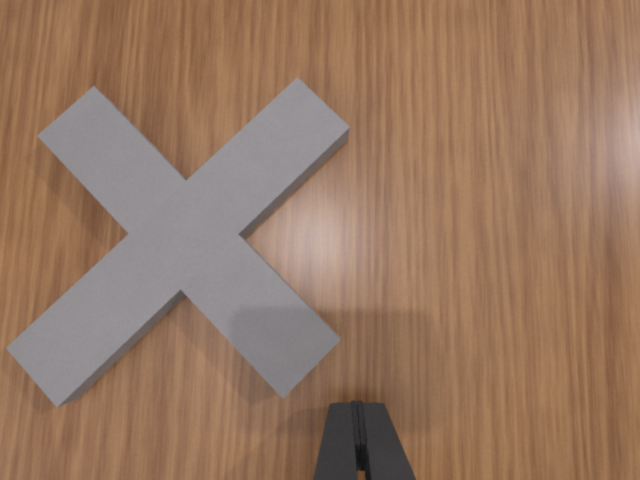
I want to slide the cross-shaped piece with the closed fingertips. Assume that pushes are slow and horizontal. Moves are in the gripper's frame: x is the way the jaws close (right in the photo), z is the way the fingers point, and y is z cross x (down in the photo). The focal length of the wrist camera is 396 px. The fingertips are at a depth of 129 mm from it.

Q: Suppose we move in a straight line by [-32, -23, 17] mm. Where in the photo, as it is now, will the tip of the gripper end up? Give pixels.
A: [258, 325]

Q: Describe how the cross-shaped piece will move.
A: It slides along with almost no turn.

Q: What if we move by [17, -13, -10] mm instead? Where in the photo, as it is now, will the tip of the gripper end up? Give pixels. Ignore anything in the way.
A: [420, 414]

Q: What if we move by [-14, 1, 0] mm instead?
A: [313, 415]

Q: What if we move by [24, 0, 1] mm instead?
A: [429, 411]

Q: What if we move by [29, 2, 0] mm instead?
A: [444, 416]

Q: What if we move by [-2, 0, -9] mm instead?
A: [350, 438]
